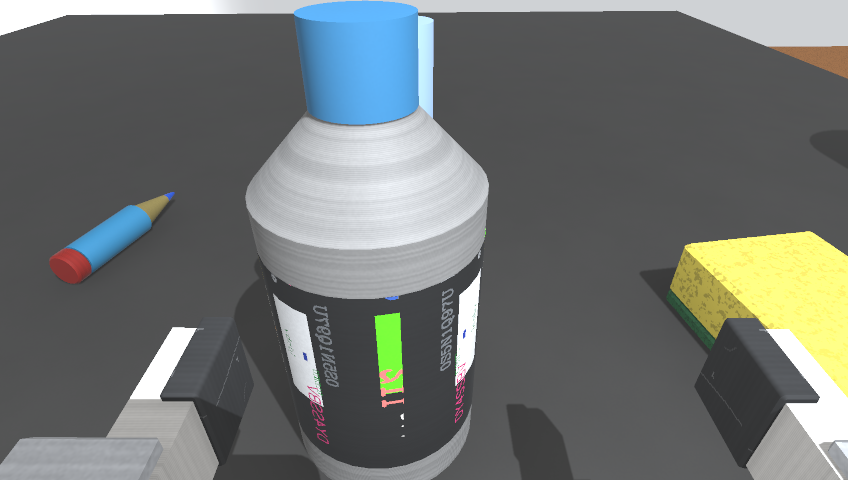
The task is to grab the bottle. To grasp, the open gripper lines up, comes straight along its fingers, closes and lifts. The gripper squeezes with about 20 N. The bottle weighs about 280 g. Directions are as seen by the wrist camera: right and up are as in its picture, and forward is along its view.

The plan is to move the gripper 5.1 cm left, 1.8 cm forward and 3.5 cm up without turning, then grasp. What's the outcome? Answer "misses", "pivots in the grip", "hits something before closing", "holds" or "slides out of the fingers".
hits something before closing
